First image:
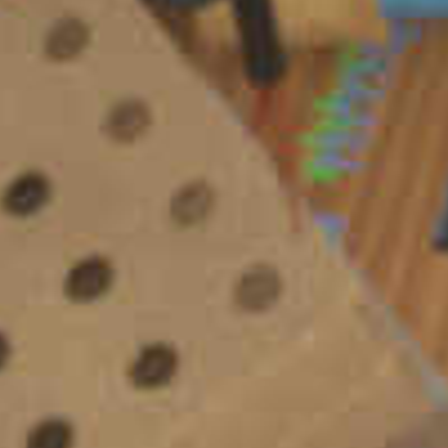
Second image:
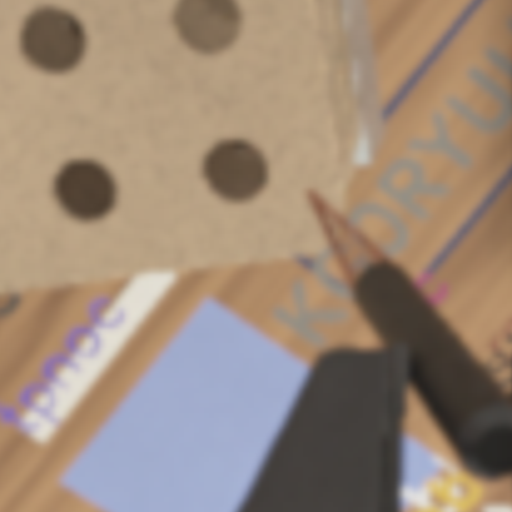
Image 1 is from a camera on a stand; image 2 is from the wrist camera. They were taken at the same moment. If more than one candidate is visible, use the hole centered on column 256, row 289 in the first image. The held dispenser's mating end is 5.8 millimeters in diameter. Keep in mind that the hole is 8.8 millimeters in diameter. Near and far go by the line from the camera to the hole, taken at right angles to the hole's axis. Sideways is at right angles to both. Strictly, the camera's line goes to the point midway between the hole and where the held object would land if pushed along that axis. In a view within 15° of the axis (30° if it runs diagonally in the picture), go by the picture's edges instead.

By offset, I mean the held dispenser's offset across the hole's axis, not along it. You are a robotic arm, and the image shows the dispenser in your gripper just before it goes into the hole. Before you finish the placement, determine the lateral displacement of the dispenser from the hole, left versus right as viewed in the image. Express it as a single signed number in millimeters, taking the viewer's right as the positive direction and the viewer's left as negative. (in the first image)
+10.0 mm
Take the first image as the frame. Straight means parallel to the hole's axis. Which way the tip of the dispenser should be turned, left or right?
It should be turned to the right.
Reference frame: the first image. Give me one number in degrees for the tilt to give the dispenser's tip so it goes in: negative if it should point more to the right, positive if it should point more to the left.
-15°
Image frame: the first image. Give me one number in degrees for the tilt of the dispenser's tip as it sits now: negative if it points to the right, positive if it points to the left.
+15°
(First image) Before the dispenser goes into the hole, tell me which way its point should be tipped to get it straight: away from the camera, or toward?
Away
